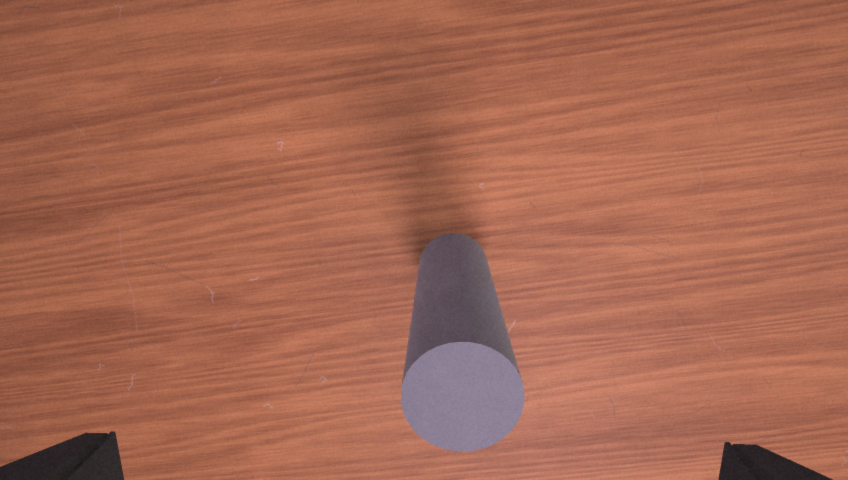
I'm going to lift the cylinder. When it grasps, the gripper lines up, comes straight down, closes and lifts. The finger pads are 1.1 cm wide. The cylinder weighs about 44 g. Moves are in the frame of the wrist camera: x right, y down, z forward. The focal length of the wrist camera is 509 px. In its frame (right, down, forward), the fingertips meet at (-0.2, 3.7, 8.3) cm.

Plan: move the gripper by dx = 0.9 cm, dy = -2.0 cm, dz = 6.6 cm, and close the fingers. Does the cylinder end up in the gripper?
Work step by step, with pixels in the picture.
Open fingertips: (285, 294) and (619, 296)
Their height above the table: 4.7 cm
Way in: clear.
The fingers overlap it by 4.5 cm from their tips.
Width at the pads: 2.5 cm
Once gripped, the pads press on it head-on.
Weight: about 44 g
Center of mass: (456, 312), 0.6 cm horizontally from the middle of where it's gripped
The pads can hold that.
Answer: Yes.

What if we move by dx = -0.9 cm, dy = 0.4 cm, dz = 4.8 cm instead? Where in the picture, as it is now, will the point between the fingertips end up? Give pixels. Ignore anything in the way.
(381, 399)

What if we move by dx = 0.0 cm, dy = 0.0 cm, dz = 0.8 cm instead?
(414, 445)

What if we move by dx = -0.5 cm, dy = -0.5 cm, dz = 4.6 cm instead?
(398, 365)

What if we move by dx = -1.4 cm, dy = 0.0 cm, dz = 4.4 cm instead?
(361, 387)
